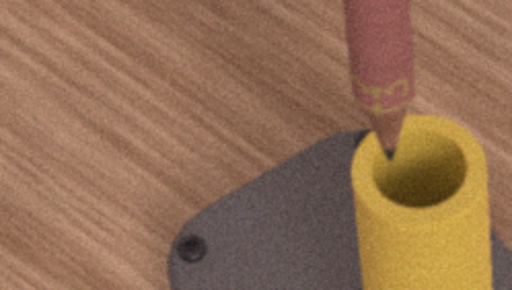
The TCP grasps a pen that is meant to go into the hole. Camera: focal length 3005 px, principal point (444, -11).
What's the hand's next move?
Shift the pen 3 mm right and 3 mm to the far side. Then guide it straight in.
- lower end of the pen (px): (390, 159)
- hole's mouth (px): (419, 168)
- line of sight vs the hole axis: 36°
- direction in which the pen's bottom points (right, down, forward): [0.04, 0.66, 0.75]
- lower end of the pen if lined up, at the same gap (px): (416, 137)
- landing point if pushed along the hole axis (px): (393, 190)
